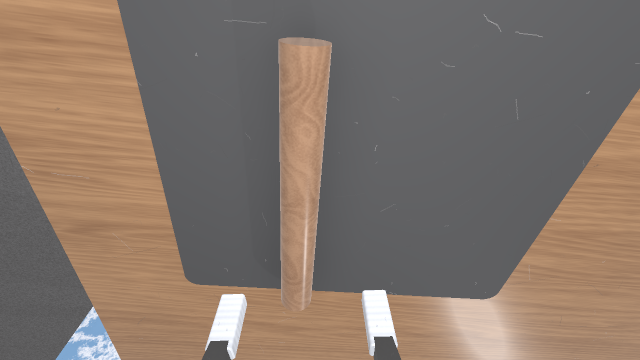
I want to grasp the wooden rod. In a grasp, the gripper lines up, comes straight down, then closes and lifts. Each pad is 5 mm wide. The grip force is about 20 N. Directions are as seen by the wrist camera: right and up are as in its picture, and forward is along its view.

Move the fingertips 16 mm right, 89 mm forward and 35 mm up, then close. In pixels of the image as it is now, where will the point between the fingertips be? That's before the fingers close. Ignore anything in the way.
[332, 201]

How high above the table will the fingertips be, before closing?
7 mm

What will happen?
A finger hits the wooden rod on the way in.

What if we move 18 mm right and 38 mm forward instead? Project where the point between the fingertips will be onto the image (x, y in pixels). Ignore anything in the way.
[338, 270]

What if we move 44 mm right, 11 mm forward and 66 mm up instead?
[399, 146]

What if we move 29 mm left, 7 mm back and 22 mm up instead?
[231, 249]

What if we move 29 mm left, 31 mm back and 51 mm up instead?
[210, 178]
